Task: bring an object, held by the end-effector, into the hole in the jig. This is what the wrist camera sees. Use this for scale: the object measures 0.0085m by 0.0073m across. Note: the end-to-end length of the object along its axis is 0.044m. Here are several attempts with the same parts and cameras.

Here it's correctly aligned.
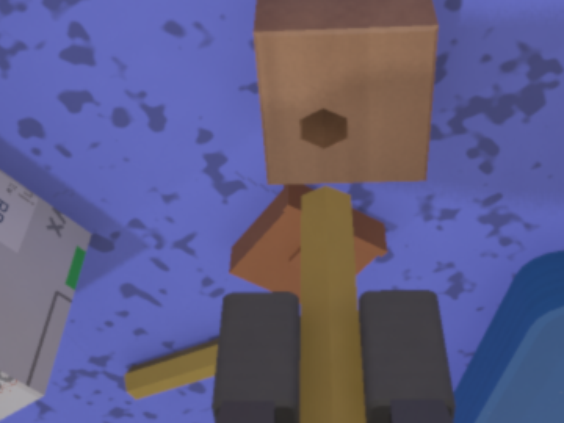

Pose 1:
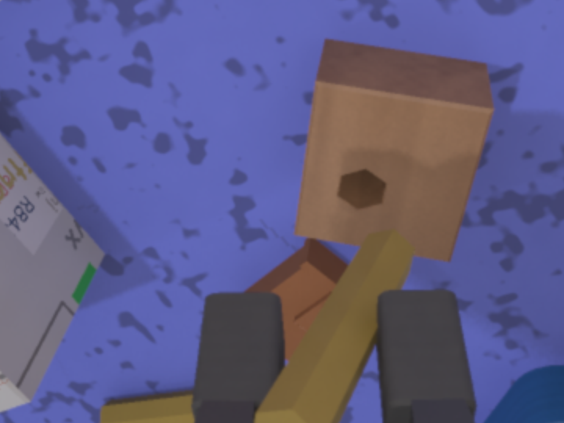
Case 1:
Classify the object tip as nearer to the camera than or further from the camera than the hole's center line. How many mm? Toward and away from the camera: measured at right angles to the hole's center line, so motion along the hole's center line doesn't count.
nearer, 0.7 mm
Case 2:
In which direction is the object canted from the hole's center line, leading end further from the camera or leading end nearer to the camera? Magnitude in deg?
further, 13°
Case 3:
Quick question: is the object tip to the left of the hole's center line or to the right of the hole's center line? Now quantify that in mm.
right, 5.0 mm
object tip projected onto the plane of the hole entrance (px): [391, 189]

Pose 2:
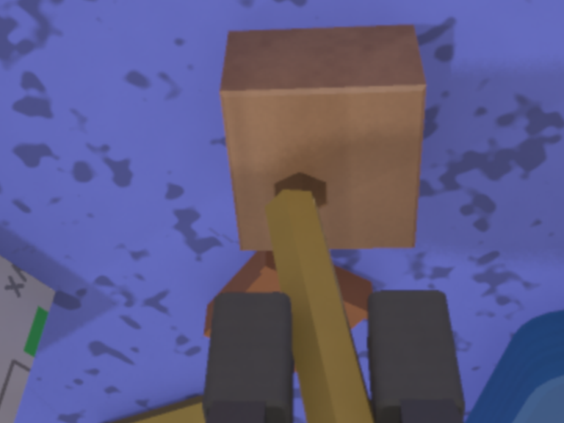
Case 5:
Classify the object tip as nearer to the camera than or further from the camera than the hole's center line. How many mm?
further, 0.8 mm
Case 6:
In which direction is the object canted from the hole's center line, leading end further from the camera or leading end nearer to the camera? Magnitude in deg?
further, 1°
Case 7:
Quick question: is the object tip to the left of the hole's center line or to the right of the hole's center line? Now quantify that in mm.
left, 1.4 mm
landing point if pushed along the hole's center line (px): [291, 198]

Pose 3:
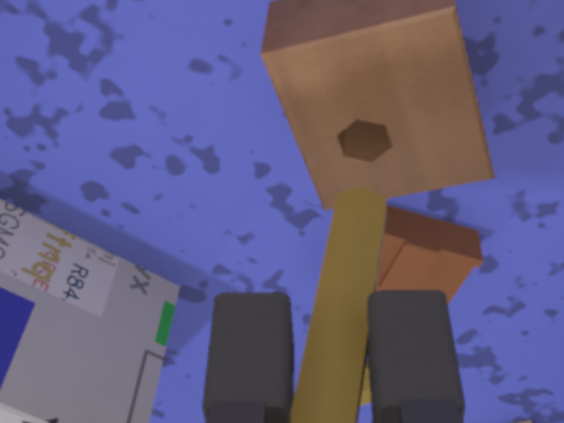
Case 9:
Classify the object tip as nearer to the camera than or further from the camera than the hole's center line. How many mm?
further, 4.7 mm
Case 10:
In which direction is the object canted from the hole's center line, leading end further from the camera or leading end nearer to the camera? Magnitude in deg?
nearer, 1°
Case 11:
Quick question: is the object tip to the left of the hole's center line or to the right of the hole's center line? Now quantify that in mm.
left, 0.6 mm
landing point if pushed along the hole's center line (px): [361, 165]
